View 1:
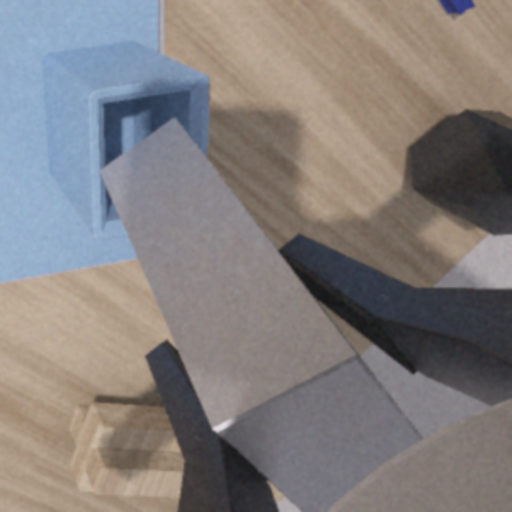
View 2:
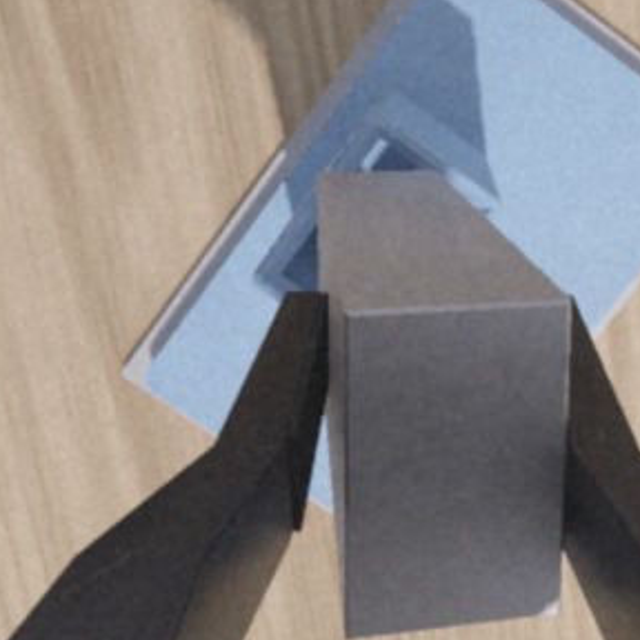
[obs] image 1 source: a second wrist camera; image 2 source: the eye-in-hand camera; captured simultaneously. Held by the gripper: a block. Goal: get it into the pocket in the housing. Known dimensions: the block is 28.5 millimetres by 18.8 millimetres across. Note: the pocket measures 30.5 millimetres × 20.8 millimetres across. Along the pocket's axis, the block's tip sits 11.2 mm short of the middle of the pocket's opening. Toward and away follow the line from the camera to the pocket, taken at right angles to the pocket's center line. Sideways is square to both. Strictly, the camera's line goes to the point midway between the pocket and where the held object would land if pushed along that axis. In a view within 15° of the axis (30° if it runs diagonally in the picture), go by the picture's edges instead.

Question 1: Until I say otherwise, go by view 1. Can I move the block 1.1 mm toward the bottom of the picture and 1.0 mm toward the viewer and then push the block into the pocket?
No. That move goes the wrong way. Swing the block's tail end 10° toward the top of the picture, pivoting on its tip. Roll it 36° clockwise, as seen from its tail end. Move the block 1.1 mm toward the top of the picture and 1.0 mm toward the viewer. Then push it straight in.
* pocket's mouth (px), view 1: x=150, y=161
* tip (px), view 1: x=171, y=186
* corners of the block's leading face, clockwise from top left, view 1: x=98, y=169, x=174, y=116, x=241, y=202, x=169, y=248
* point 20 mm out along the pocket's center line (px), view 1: x=192, y=197
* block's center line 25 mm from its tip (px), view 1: x=217, y=260
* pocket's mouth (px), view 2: x=376, y=244
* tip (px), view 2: x=377, y=258
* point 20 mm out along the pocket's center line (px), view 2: x=366, y=284
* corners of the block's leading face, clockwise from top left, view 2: x=317, y=172, x=436, y=169, x=434, y=340, x=318, y=347
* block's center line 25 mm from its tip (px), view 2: x=398, y=313
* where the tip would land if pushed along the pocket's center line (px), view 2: x=382, y=238
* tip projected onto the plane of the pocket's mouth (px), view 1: x=150, y=167
